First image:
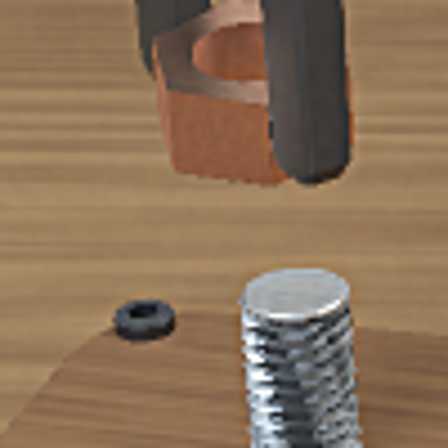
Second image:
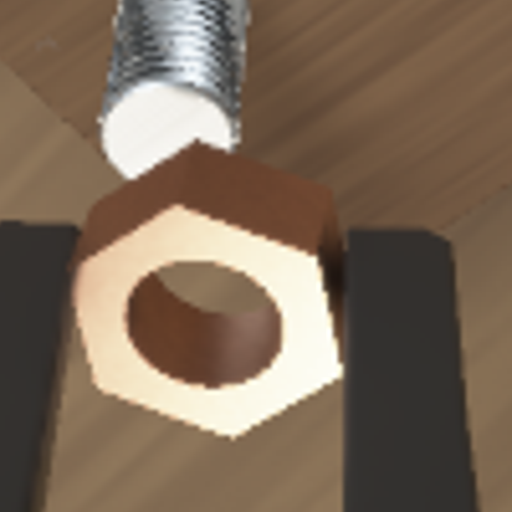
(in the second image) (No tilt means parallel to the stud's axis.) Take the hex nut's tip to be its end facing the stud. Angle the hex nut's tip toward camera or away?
toward
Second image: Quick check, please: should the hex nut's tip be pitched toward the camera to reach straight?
Yes
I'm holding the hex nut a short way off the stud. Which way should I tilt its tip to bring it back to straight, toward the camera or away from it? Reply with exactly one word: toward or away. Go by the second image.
toward
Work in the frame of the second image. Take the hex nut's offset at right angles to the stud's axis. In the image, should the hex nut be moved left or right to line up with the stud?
Left
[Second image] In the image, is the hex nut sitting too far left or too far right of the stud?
Right
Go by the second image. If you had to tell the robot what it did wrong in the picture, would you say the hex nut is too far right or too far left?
I'd say it's too far right.
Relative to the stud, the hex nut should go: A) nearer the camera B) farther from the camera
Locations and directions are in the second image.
B
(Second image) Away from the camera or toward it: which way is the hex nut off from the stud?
toward
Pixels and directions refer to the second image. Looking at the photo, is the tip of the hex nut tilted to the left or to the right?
To the right.
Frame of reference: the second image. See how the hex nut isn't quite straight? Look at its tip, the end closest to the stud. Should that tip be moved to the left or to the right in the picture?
Left
